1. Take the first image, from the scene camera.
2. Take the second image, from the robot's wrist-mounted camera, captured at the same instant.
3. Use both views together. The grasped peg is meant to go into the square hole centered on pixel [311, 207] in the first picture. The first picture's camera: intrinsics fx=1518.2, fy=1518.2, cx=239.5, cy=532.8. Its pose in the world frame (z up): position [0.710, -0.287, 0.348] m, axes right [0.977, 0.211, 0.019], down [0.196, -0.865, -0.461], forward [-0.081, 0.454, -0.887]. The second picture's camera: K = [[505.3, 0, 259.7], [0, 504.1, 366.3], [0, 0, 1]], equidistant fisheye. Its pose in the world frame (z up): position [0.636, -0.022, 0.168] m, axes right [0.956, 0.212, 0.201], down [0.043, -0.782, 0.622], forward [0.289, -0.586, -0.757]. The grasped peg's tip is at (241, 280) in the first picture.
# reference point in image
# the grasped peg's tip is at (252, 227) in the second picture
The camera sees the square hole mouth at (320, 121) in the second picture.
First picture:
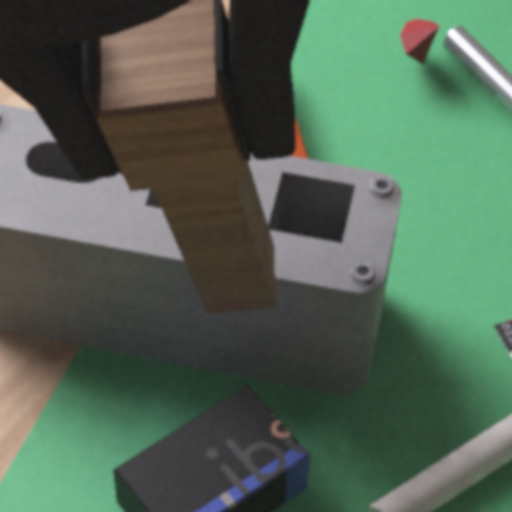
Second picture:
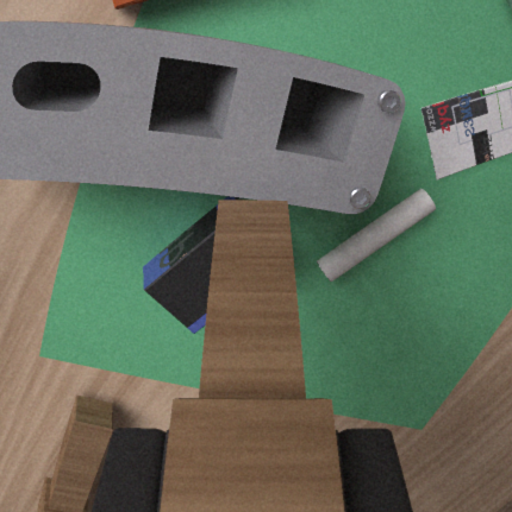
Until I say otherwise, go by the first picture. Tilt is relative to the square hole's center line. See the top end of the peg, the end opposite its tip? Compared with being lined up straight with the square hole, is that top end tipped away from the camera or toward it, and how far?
Toward the camera, 10 degrees.
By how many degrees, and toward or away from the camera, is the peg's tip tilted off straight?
10 degrees, away from the camera.
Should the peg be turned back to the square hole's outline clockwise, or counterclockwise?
clockwise
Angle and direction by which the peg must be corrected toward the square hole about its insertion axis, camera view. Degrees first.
13° clockwise
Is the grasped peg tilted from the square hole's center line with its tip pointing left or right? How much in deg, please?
10° right
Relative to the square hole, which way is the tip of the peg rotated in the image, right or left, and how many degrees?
Right, 10 degrees
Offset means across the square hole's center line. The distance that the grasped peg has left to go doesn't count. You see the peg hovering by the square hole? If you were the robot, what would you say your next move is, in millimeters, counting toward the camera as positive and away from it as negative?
-28 mm
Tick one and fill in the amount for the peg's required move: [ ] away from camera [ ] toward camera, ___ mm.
Away from camera, 28 mm
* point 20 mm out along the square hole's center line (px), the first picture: (316, 152)
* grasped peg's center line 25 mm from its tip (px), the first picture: (222, 229)
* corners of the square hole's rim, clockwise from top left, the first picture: (282, 171), (355, 184), (342, 243), (266, 229)
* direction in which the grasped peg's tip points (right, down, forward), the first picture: [0.17, 0.31, 0.94]
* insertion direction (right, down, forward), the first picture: [-0.02, 0.46, 0.89]
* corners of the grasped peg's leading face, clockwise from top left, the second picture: (221, 201), (285, 201), (282, 252), (223, 252)
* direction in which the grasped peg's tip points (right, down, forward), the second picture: [-0.01, -0.75, 0.66]
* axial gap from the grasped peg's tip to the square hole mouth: 4 mm
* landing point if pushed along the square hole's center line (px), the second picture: (249, 220)
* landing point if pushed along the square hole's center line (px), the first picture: (240, 291)
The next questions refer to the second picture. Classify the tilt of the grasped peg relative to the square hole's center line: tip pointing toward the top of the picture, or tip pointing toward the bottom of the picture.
up
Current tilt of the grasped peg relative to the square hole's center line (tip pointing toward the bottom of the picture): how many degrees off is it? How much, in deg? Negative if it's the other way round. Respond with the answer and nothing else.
-9
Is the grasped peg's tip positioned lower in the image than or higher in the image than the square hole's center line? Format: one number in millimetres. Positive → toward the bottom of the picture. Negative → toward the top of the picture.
+26
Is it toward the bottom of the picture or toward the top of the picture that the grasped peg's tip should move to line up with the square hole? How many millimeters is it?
26 mm up
